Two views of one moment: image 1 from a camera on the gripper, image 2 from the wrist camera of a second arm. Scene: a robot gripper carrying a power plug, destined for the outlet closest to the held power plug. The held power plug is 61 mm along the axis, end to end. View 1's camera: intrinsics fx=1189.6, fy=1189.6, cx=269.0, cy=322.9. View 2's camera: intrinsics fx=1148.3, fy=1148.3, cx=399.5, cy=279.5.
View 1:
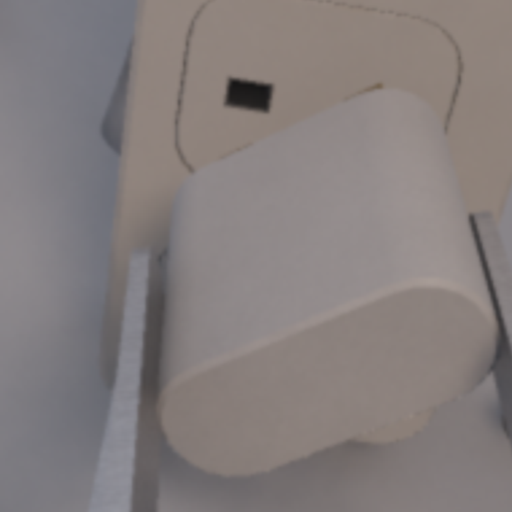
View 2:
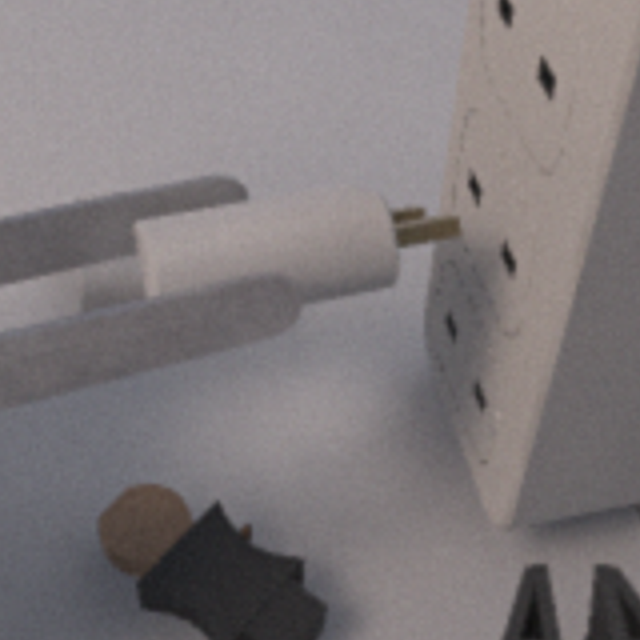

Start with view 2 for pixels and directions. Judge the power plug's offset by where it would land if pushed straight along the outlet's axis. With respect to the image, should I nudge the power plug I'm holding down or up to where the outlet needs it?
down

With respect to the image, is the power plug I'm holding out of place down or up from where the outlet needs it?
up

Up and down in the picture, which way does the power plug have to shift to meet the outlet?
Down

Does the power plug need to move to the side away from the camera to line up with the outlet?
No

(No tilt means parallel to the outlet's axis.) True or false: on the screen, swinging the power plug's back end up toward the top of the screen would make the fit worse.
False

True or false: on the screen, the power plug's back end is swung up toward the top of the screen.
False

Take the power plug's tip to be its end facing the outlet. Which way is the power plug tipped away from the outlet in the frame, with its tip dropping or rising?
rising
